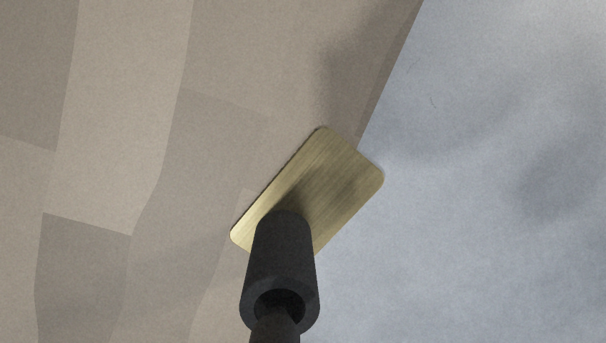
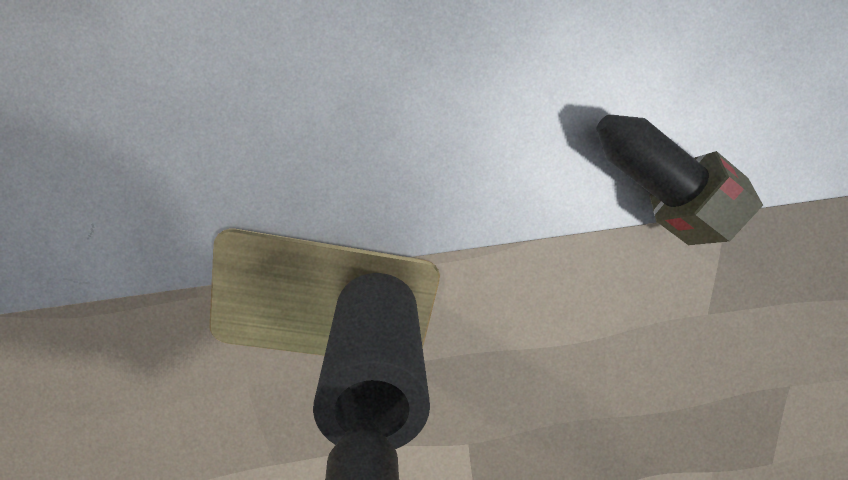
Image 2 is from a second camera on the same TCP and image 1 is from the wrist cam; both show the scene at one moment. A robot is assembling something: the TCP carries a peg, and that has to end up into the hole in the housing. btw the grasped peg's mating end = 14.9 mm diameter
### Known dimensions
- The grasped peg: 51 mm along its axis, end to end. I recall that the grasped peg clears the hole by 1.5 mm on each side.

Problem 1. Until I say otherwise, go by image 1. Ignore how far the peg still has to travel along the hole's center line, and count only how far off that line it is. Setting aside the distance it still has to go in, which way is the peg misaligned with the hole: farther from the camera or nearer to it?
Nearer
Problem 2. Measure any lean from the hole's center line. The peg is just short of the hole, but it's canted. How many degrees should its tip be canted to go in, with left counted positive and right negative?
+4°
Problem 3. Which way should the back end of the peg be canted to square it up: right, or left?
It should be canted right.
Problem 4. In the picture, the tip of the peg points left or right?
right
